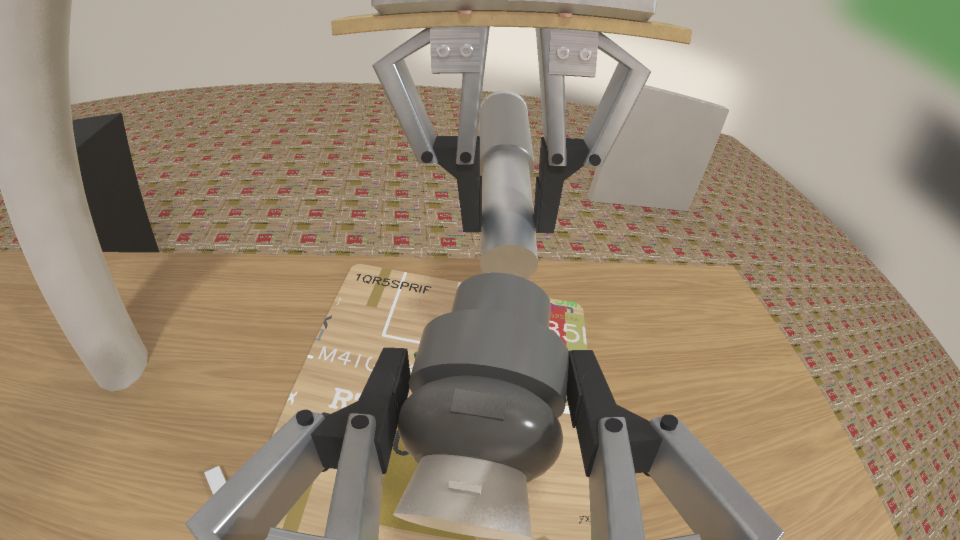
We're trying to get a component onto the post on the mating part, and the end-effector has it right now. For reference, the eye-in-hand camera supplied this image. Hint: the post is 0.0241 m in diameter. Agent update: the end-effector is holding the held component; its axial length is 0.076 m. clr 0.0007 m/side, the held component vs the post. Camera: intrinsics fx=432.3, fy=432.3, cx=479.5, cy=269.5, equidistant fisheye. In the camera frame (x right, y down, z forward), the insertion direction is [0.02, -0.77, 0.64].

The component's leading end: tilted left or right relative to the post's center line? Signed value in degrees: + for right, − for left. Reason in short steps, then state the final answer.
Leading end at (502, 302)
50 mm back along its center line: (478, 441)
If it were straight, that would be at (503, 443)
The difference has a component of 25.3 px left
At about 3.48 px/mm, that's 25.3 / 3.48 = 7.3 mm
Its tail end leans asin(7.3 / 50) = 8° that way, so its leading end points right
Answer: 8

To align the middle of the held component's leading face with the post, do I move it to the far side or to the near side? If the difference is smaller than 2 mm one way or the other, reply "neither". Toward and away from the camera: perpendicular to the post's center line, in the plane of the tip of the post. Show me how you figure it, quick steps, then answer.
Leading end at (502, 302), post at (509, 264)
Gap along the axis ≈ 29.4 mm
Pushed straight on, it lands at (501, 241)
Its miss has a component of 23.6 px to the near side
Scale that way ≈ 1.66 px/mm
Offset = 23.6 / 1.66 = 14.2 mm
Answer: far side
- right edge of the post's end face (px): (538, 264)
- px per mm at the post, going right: 2.4
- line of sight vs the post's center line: 50°
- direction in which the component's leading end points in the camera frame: [0.17, -0.76, 0.63]
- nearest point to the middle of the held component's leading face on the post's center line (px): (510, 324)
